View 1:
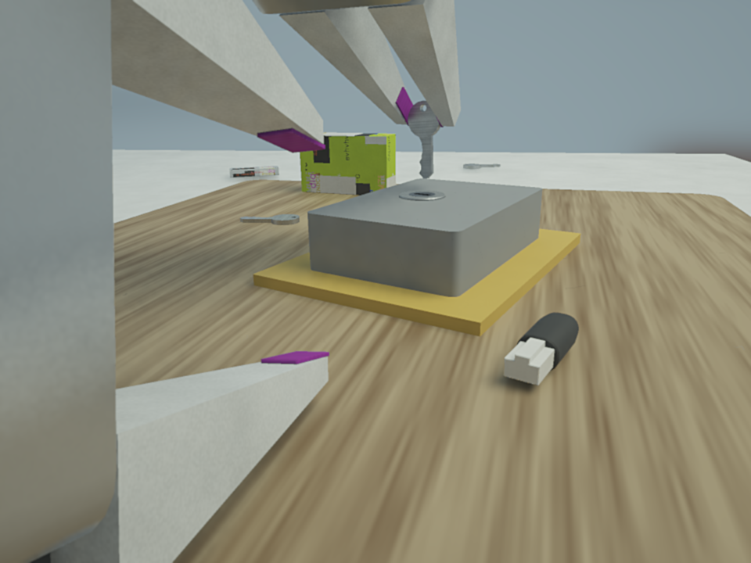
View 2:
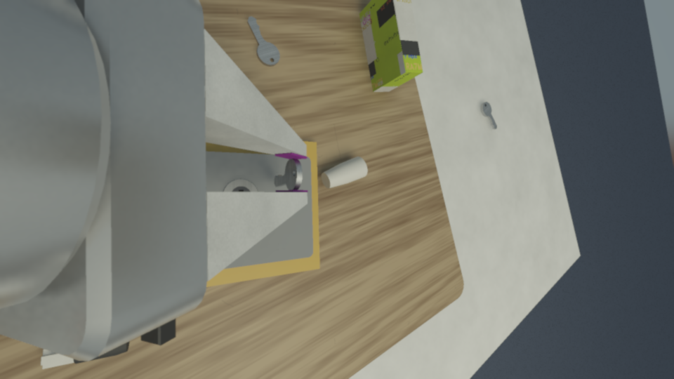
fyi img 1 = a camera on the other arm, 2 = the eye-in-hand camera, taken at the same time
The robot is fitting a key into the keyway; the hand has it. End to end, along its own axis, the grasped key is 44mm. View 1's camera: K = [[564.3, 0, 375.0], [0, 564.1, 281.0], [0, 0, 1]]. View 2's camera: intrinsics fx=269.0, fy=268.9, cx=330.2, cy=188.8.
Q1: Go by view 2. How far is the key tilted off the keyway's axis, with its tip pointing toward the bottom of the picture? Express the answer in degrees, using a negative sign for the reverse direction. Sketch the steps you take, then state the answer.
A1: Tip at (275, 181)
30 mm back along its center line: (291, 175)
If it were straight, that would be at (288, 178)
The difference has a component of 3.4 px toward the top of the picture
At about 1.52 px/mm, that's 3.4 / 1.52 = 2.2 mm
Its tail end leans asin(2.2 / 30) = 4° that way, so its tip points toward the bottom of the picture
Answer: 4
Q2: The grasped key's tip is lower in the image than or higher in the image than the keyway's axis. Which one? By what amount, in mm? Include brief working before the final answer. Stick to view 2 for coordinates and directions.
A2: Tip at (275, 181), keyway at (241, 196)
Gap along the axis ≈ 4.6 mm
Pushed straight in, it lands at (274, 182)
Its miss has a component of 14.7 px toward the top of the picture
Scale that way ≈ 1.34 px/mm
Offset = 14.7 / 1.34 = 11.0 mm
Answer: higher, 11.0 mm
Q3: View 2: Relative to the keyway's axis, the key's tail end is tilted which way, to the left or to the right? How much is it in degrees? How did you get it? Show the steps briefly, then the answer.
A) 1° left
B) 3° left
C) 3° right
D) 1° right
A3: Tip at (275, 181)
30 mm back along its center line: (291, 175)
If it were straight, that would be at (288, 178)
The difference has a component of 2.6 px to the right
At about 1.46 px/mm, that's 2.6 / 1.46 = 1.8 mm
Its tail end leans asin(1.8 / 30) = 3° that way, so its tip points to the left
Answer: C
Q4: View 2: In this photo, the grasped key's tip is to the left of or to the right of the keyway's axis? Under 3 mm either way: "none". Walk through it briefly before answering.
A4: Tip at (275, 181), keyway at (241, 196)
Gap along the axis ≈ 4.6 mm
Pushed straight in, it lands at (274, 182)
Its miss has a component of 32.7 px to the right
Scale that way ≈ 1.35 px/mm
Offset = 32.7 / 1.35 = 24.2 mm
Answer: right
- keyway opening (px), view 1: (422, 194)
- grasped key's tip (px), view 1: (426, 178)
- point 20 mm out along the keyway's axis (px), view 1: (422, 157)
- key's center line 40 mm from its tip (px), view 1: (424, 107)
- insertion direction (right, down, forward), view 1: [0.02, 0.94, 0.33]
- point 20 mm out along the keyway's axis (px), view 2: (246, 195)
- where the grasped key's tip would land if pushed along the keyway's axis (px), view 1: (426, 186)
